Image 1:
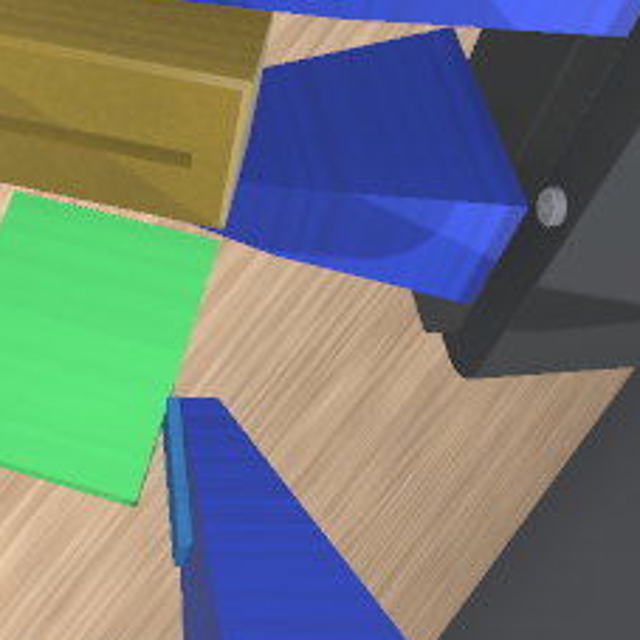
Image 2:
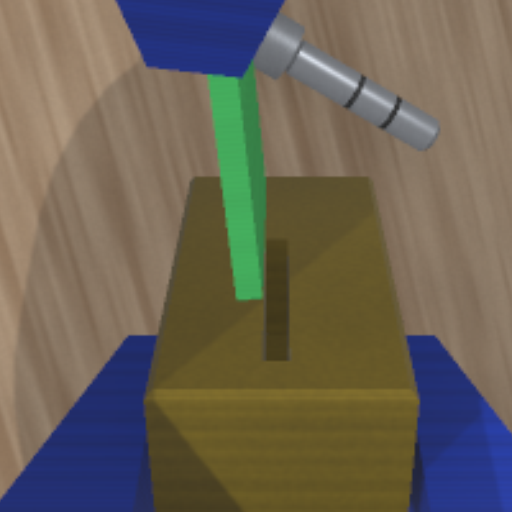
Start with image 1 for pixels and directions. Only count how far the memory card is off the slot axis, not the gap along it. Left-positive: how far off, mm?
-6 mm
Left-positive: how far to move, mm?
6 mm
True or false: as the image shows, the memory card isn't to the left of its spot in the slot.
True
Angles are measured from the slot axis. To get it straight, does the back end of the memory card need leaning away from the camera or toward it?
Toward the camera
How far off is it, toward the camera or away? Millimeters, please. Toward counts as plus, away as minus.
-1 mm
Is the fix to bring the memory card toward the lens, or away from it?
Toward the lens, 1 mm.
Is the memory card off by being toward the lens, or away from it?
Away from the lens, 1 mm.
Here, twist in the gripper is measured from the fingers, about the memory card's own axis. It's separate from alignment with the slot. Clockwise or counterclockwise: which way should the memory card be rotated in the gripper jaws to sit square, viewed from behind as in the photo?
Clockwise
